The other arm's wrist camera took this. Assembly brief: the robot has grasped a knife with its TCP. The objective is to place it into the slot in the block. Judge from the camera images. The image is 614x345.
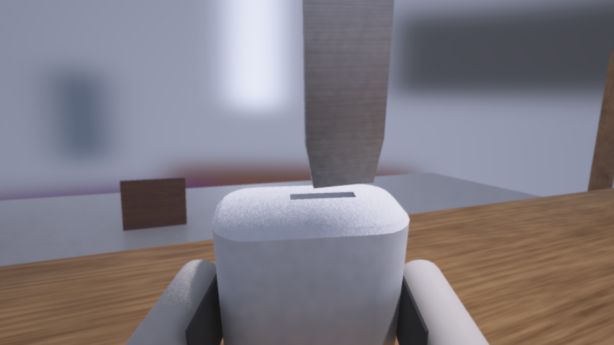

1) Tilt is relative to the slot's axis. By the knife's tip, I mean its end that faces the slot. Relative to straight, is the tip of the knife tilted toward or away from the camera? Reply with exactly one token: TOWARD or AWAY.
AWAY
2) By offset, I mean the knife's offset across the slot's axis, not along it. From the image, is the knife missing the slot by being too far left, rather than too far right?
No
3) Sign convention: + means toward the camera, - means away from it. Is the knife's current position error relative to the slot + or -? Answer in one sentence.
The error is +.
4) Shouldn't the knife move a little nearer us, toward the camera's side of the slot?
No
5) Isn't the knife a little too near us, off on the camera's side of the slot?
Yes
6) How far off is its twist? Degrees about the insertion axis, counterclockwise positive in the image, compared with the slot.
+6
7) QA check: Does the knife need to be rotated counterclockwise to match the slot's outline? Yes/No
No
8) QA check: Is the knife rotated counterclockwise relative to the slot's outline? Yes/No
Yes
